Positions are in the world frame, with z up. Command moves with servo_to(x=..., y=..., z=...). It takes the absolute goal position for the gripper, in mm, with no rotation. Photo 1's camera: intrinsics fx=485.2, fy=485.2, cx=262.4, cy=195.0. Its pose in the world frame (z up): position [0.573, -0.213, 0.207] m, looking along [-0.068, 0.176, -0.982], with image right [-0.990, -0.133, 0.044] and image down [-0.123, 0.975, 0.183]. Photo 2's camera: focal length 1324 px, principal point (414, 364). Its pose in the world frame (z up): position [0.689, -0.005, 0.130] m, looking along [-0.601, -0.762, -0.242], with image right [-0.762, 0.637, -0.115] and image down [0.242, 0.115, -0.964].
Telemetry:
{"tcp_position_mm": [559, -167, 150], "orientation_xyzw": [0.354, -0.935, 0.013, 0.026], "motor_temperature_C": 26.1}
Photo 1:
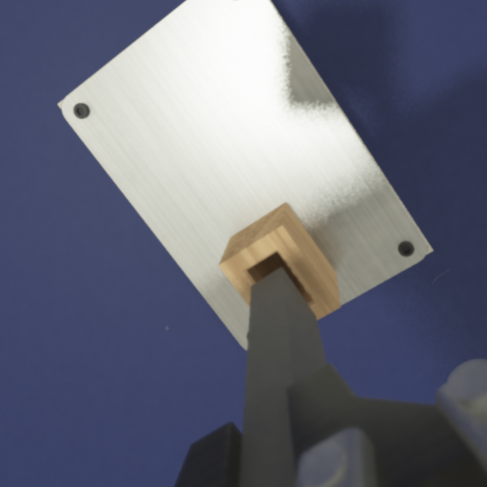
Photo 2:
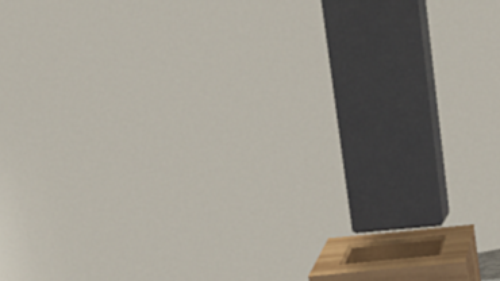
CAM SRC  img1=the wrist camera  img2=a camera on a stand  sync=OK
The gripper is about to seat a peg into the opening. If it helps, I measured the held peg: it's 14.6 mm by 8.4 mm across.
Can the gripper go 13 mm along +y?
servo_to(x=559, y=-154, z=150)
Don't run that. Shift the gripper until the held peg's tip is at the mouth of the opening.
servo_to(x=560, y=-169, z=146)
